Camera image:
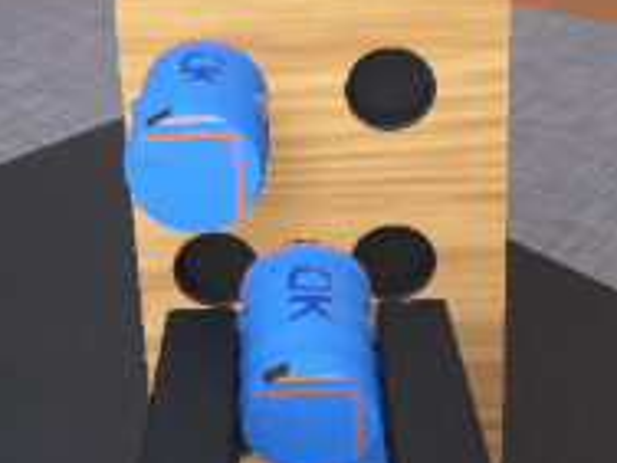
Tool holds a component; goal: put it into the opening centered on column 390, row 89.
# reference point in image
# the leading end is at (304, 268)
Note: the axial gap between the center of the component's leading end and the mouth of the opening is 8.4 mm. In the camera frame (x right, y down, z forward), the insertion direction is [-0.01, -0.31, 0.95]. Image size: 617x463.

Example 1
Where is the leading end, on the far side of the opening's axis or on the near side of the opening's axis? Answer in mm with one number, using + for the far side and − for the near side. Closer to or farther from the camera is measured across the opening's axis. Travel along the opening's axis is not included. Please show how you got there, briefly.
Leading end at (304, 268), opening at (390, 89)
Gap along the axis ≈ 8.4 mm
Pushed straight in, it lands at (303, 237)
Its miss has a component of 137.0 px to the far side
Scale that way ≈ 6.17 px/mm
Offset = 137.0 / 6.17 = 22.2 mm
So: 22.2
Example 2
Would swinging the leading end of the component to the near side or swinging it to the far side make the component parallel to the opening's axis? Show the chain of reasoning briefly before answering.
If it were straight, the component would be seen about 33° from end-on
It's seen about 40° from end-on
Its rear end leans 40 - 33 = 7° to the far side, so its leading end points to the near side
So: Far side
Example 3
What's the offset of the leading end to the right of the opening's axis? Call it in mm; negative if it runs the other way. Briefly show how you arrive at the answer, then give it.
Leading end at (304, 268), opening at (390, 89)
Gap along the axis ≈ 8.4 mm
Pushed straight in, it lands at (303, 237)
Its miss has a component of 103.3 px left
Scale that way ≈ 6.88 px/mm
Offset = 103.3 / 6.88 = 15.0 mm
So: -15.0
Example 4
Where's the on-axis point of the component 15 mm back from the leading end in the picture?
(307, 345)
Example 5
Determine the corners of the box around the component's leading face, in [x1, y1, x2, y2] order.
[268, 239, 340, 296]
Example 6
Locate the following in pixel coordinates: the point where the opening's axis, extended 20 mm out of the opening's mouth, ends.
(404, 155)
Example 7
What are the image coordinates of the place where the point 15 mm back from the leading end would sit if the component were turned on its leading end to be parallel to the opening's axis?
(306, 333)
